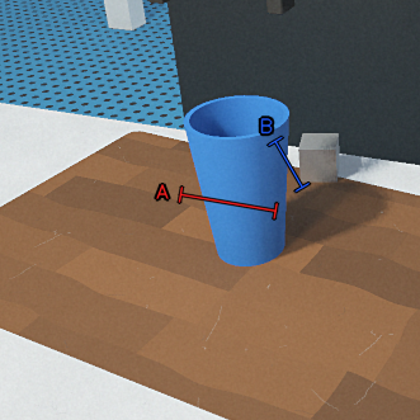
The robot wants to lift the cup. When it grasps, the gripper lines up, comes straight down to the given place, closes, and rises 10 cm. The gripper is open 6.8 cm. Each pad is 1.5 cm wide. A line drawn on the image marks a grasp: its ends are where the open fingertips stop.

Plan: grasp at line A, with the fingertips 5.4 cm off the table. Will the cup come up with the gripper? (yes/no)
no
